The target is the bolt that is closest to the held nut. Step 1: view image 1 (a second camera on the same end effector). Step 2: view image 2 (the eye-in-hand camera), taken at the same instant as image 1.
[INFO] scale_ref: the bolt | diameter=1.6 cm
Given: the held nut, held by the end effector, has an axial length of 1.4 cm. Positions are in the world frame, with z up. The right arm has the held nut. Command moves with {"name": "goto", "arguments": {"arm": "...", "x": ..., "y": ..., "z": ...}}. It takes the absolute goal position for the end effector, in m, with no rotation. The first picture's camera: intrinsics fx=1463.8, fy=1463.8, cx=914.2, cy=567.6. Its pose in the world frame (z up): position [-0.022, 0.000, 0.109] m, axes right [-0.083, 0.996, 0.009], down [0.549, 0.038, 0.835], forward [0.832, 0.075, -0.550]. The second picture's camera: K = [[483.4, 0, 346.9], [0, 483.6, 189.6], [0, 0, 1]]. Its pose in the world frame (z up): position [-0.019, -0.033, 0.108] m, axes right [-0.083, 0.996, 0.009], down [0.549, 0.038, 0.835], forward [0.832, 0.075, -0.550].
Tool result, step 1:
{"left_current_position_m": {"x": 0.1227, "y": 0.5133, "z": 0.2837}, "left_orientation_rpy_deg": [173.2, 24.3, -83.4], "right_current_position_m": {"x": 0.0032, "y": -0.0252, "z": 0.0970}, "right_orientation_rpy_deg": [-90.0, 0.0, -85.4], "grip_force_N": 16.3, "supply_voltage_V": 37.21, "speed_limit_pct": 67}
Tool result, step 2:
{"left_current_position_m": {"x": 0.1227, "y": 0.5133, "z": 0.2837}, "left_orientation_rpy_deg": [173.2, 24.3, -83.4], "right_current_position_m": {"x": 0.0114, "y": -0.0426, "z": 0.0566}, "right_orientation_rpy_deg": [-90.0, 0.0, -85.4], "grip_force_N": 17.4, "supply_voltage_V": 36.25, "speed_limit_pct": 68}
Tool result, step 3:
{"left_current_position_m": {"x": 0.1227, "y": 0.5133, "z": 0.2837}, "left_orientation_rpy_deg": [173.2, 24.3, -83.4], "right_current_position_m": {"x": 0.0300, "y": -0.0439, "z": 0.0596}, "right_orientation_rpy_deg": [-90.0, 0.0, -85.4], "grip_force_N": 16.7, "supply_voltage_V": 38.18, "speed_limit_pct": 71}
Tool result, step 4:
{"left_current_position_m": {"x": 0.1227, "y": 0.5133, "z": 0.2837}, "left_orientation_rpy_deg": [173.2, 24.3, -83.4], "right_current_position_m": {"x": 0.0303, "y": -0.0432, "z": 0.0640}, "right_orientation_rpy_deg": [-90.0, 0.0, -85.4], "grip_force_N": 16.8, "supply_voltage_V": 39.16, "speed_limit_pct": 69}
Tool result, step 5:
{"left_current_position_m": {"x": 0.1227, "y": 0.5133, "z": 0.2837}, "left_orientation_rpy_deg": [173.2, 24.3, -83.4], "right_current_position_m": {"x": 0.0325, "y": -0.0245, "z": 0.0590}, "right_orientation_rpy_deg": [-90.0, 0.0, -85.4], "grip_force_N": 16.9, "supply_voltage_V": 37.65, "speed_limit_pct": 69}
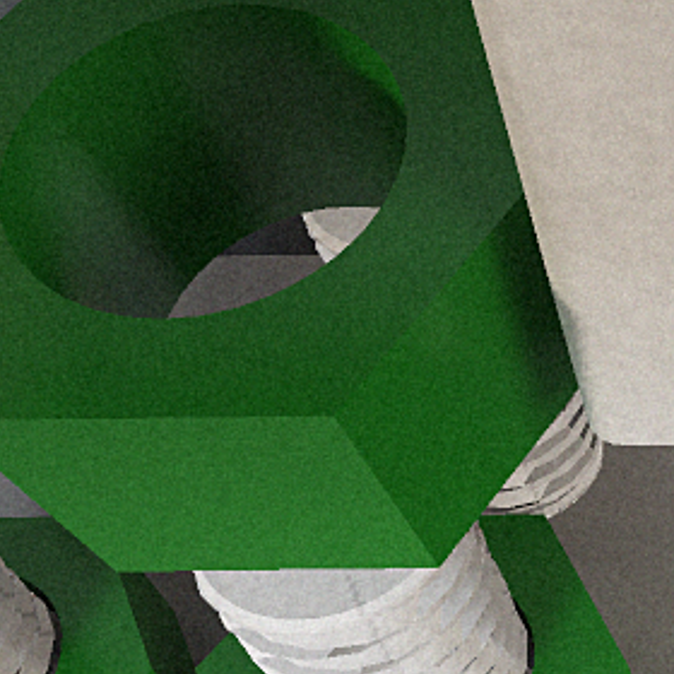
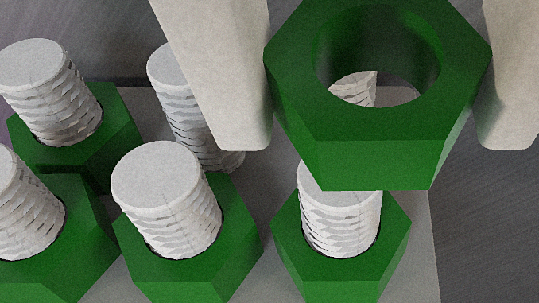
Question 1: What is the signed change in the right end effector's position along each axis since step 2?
{"x": 0.0211, "y": 0.0181, "z": 0.0024}
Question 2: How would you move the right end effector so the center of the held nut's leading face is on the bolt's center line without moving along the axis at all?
{"name": "goto", "arguments": {"arm": "right", "x": 0.0329, "y": -0.0295, "z": 0.0591}}
